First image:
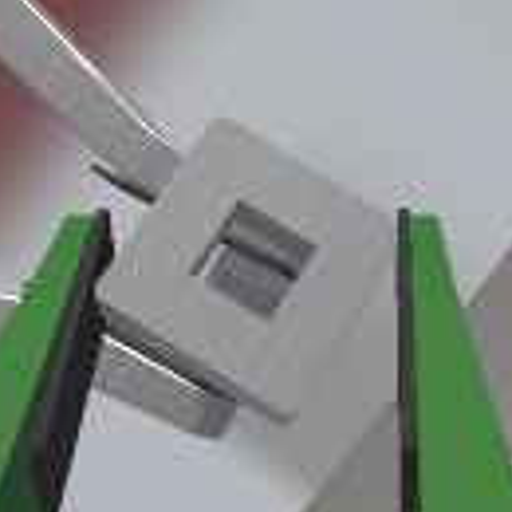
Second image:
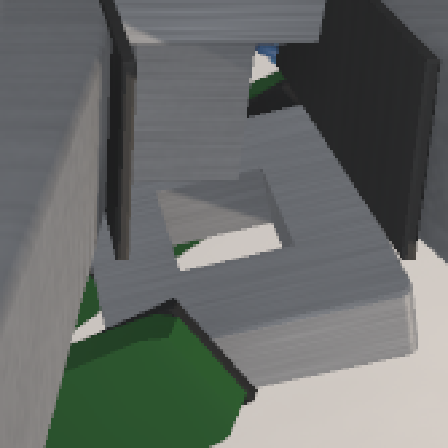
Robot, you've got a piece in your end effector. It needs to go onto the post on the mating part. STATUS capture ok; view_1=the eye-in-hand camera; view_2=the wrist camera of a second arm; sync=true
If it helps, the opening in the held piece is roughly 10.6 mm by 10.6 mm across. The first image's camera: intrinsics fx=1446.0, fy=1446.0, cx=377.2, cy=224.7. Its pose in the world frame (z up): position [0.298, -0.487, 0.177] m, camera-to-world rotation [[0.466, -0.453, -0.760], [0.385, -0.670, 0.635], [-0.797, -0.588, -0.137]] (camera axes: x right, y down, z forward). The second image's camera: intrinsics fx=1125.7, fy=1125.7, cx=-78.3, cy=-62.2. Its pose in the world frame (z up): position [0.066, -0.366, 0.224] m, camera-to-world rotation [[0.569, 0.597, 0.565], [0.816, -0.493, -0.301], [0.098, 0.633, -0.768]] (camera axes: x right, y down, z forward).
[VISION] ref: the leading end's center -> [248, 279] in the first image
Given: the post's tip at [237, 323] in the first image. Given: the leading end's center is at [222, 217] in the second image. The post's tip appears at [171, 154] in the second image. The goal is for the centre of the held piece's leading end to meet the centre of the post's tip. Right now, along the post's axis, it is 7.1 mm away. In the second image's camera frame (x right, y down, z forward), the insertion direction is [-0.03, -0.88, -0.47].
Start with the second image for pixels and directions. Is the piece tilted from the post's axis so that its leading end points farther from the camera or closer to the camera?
Closer
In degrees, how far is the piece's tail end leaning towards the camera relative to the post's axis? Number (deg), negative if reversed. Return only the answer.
-6
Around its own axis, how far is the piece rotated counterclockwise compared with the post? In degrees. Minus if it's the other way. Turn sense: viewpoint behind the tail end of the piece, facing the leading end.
-3
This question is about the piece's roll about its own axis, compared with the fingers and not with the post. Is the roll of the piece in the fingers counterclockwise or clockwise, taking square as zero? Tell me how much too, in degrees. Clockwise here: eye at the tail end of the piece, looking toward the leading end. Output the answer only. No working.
Clockwise, 30 deg
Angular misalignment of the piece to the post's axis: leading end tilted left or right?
Left
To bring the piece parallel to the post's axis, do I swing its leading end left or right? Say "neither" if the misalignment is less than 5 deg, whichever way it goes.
Right
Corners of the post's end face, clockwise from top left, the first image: [225, 281], [278, 310], [249, 364], [195, 335]
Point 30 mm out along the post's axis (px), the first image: [208, 309]
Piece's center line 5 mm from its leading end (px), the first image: [252, 266]
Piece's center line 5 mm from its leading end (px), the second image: [230, 254]
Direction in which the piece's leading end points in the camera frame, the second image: [-0.29, -0.83, -0.47]
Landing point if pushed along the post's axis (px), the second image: [229, 158]
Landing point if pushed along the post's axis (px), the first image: [254, 283]
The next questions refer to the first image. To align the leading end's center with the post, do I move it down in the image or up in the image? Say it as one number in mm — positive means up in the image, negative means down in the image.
-4.8
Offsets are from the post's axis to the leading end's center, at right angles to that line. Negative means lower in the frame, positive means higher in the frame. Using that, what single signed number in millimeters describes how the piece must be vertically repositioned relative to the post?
-4.8 mm
